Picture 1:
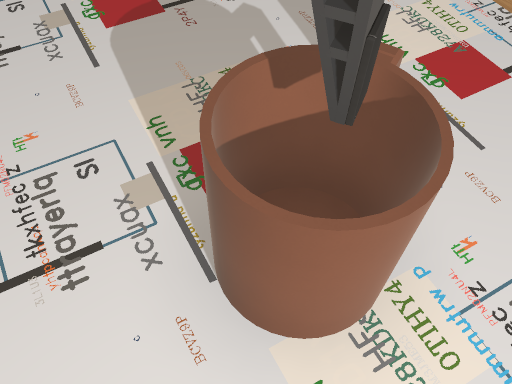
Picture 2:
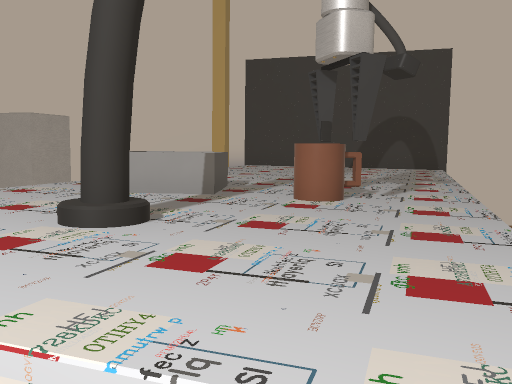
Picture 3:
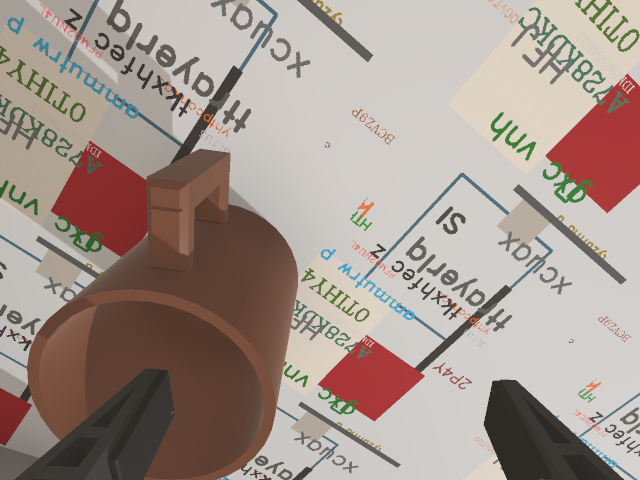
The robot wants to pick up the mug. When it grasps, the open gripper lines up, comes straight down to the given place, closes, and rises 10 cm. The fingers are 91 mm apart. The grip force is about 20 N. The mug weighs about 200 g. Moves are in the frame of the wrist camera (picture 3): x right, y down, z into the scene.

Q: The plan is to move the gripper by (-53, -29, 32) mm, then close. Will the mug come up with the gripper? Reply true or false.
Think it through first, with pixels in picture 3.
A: Open fingertips: (58, 282) and (304, 288)
Their height above the table: 48 mm
Way in: clear.
The fingers overlap it by 35 mm from their tips.
Width at the pads: 70 mm
Once gripped, the pads press on it about 20° from head-on.
Weight: about 200 g
Center of mass: (200, 302), 15 mm horizontally from the middle of where it's gripped
The pads can hold that.
Answer: true

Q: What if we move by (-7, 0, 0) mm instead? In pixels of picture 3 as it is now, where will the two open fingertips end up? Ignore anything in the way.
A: (146, 392) and (461, 402)

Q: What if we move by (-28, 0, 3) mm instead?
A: (82, 388) and (389, 398)

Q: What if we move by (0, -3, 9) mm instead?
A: (181, 371) and (475, 380)

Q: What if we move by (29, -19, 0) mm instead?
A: (269, 327) and (587, 336)

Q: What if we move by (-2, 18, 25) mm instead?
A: (190, 418) and (451, 427)
